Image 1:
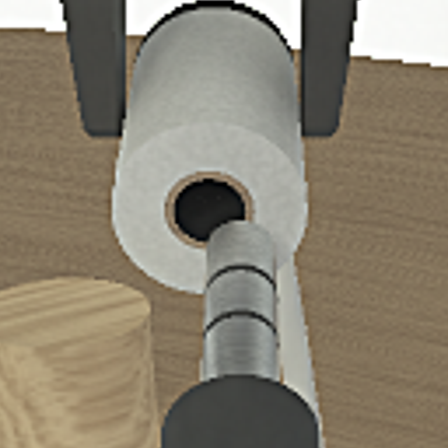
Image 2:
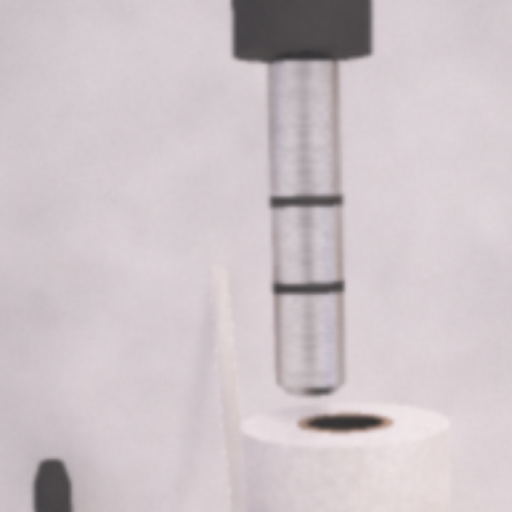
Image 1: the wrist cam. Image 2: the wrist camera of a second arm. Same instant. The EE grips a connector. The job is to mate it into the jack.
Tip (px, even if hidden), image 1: [240, 245]
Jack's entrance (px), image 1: [209, 210]
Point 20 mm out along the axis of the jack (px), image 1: [204, 325]
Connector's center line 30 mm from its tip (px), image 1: [240, 439]
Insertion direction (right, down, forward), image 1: [0.03, -0.67, 0.74]
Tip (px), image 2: [311, 392]
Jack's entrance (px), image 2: [345, 422]
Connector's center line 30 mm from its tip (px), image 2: [302, 54]
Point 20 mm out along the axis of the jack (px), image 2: [340, 193]
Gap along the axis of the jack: 2.4 mm
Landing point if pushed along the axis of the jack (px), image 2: [312, 418]
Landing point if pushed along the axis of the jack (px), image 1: [240, 233]
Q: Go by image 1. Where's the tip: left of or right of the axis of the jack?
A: Right
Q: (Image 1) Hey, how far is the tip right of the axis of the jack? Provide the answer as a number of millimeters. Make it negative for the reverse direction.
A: +3.0
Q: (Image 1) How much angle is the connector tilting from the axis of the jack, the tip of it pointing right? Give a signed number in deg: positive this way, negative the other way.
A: 0.0
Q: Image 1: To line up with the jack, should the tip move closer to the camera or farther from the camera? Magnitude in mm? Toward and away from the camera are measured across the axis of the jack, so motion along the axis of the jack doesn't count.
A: Closer, 2.3 mm
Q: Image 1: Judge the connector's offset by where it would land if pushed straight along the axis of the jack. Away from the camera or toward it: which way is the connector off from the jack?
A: away
